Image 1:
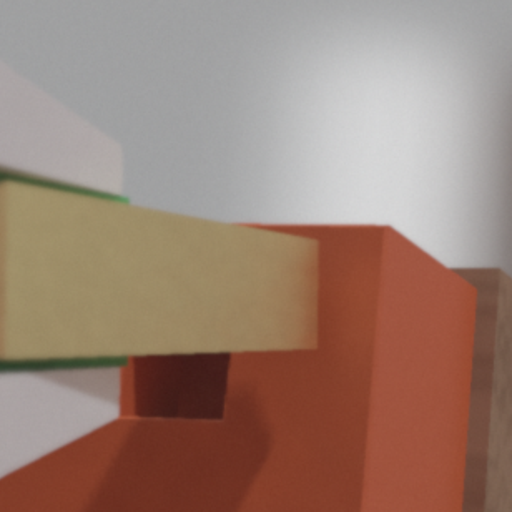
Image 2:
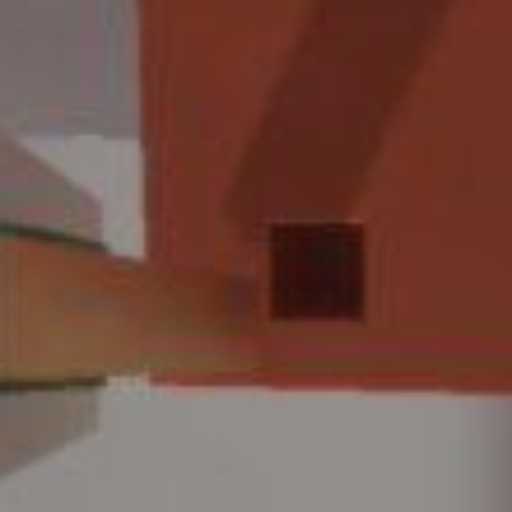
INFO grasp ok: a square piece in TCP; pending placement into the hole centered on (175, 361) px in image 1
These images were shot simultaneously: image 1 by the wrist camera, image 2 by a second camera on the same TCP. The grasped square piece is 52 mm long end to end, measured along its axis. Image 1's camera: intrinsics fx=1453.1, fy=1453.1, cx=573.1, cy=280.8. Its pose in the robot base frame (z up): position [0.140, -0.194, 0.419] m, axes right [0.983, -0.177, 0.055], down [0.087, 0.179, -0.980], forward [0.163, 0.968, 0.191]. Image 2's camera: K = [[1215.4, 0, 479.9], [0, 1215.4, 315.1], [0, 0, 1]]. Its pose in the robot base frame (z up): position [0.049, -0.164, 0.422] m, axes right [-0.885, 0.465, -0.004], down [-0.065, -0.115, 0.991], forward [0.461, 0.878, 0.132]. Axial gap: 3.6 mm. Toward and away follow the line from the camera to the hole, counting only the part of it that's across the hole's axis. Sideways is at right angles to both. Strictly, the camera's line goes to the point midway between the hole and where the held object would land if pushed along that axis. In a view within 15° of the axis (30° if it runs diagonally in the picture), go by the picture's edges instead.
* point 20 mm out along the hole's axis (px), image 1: (59, 324)
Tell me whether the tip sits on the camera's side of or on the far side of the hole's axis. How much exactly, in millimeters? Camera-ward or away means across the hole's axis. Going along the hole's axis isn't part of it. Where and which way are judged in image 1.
camera's side, 7.8 mm
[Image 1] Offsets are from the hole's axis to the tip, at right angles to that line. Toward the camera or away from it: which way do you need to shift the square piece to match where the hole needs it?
Away
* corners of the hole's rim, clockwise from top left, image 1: (129, 304), (233, 306), (221, 419), (116, 415)
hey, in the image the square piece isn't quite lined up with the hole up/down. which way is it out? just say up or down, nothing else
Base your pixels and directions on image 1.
up
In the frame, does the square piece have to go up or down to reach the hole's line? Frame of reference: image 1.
It has to go down in the frame.
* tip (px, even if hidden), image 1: (268, 294)
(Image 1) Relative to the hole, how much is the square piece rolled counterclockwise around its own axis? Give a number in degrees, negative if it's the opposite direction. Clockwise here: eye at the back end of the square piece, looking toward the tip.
1
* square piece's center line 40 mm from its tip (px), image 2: (21, 313)
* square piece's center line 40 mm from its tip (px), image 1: (36, 278)
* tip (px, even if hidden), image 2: (217, 326)
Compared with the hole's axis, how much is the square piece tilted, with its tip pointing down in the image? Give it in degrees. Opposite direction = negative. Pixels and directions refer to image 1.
-8
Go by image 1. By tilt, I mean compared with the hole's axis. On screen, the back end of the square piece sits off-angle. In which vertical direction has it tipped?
Down
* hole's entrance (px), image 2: (317, 271)
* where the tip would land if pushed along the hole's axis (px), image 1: (283, 302)
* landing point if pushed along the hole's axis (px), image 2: (228, 322)
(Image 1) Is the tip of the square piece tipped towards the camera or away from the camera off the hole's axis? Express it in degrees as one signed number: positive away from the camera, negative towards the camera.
6
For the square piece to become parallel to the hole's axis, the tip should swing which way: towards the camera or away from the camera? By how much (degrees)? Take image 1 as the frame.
towards, 6°
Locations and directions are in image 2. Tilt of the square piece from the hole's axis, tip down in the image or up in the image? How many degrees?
down, 10°
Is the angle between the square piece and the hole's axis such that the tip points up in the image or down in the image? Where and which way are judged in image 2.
down
